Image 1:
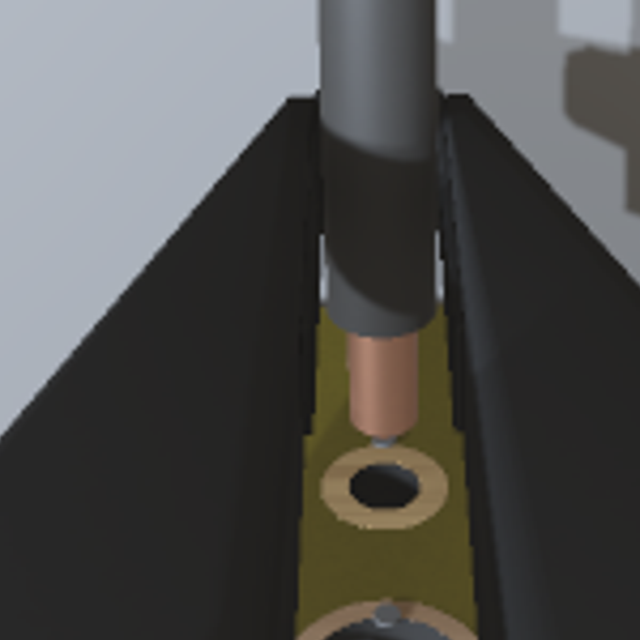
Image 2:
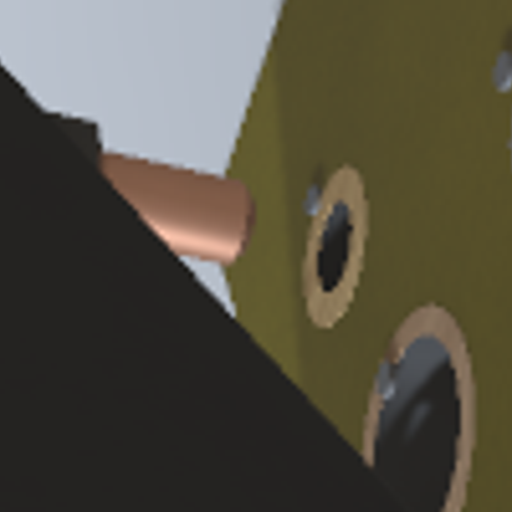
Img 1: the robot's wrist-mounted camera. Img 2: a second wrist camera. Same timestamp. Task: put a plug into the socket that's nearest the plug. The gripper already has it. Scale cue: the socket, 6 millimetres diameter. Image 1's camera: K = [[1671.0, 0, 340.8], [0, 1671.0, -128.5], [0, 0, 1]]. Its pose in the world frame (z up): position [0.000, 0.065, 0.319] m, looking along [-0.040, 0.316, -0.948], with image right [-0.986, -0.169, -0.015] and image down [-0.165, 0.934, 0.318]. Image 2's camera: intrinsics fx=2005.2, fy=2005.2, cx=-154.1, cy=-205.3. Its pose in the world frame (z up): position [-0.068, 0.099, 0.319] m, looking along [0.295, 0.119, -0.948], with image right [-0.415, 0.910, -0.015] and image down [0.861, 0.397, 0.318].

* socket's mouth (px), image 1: [384, 486]
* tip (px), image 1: [384, 423]
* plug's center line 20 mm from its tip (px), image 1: [380, 205]
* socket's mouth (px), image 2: [335, 246]
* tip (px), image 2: [245, 225]
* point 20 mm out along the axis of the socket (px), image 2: [36, 179]
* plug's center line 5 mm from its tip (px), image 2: [171, 209]
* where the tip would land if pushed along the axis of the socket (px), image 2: [334, 245]
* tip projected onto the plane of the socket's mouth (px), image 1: [384, 485]
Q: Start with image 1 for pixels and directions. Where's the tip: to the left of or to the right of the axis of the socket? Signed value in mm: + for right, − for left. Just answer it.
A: 0
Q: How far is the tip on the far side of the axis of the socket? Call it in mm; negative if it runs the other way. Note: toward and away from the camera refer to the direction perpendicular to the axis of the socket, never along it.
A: 0
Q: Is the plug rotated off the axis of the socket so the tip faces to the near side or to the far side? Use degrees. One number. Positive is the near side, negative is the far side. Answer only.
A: 0
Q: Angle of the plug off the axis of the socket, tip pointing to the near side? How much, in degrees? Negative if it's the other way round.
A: 0
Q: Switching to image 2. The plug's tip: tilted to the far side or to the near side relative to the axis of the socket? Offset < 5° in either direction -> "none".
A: none
